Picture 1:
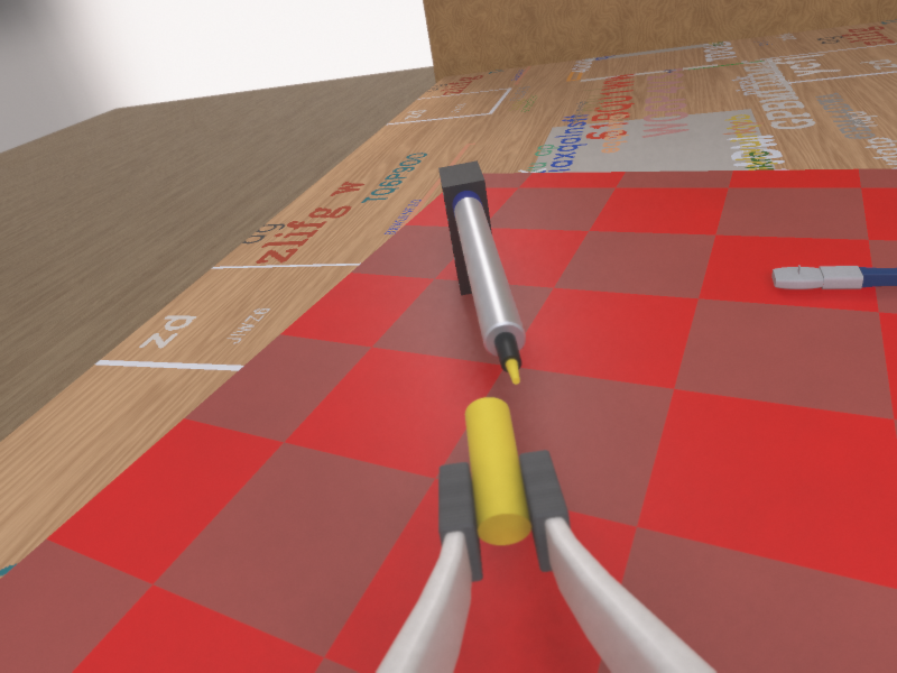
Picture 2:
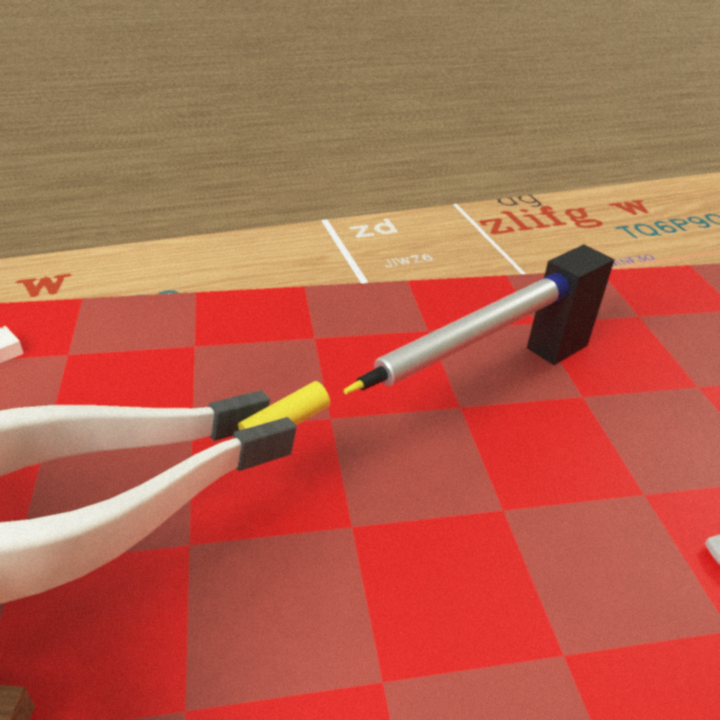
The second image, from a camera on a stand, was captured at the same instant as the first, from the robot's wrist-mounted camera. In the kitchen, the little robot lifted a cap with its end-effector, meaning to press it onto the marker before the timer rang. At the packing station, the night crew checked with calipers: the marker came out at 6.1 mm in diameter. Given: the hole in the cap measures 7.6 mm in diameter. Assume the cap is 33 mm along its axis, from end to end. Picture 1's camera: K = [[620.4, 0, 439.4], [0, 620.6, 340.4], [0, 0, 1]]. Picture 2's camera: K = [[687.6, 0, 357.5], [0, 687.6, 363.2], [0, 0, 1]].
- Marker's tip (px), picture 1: (516, 381)
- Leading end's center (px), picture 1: (487, 412)
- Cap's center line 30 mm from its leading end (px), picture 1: (502, 516)
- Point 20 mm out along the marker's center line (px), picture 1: (531, 434)
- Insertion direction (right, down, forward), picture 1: [-0.06, -0.53, 0.85]
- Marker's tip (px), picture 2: (345, 391)
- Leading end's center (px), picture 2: (322, 393)
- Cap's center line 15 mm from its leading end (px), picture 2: (288, 412)
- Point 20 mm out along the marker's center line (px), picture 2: (301, 413)
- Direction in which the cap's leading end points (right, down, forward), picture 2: [0.79, -0.44, 0.42]
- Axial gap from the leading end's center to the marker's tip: 4 mm
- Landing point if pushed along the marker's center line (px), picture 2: (331, 389)
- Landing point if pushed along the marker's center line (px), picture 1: (484, 401)
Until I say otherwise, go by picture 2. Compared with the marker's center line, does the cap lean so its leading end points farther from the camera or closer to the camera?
Closer
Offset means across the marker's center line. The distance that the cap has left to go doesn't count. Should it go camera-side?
Yes.
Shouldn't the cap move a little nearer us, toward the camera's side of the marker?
Yes
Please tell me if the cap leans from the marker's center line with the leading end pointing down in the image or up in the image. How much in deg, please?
Up, 3 degrees
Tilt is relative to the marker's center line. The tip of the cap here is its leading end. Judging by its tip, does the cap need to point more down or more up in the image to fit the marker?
down
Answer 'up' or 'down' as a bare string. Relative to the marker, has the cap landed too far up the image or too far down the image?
up
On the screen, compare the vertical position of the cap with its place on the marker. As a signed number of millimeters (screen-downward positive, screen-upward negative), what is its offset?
-3 mm
